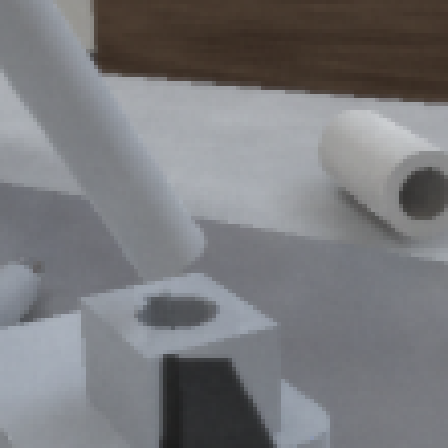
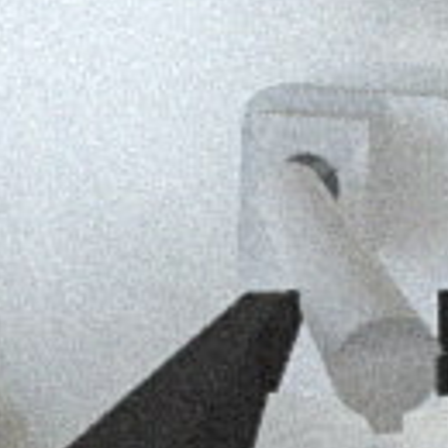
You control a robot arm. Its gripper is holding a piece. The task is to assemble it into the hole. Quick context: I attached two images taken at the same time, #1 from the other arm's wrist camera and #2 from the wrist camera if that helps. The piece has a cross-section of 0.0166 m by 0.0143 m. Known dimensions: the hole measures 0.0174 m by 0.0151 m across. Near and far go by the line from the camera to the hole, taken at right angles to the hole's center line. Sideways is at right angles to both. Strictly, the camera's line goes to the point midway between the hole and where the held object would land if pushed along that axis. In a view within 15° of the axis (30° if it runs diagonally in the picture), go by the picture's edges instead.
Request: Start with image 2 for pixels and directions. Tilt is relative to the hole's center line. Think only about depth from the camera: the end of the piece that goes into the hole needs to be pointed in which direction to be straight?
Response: Toward the camera
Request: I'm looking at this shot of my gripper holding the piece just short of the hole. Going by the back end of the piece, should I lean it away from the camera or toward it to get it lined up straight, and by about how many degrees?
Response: Away from the camera, 23.5°
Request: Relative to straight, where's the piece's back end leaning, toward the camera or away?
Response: It's leaning toward the camera.
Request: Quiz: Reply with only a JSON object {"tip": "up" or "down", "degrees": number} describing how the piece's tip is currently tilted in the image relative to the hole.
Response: {"tip": "up", "degrees": 17.1}
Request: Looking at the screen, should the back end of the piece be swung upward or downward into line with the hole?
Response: upward
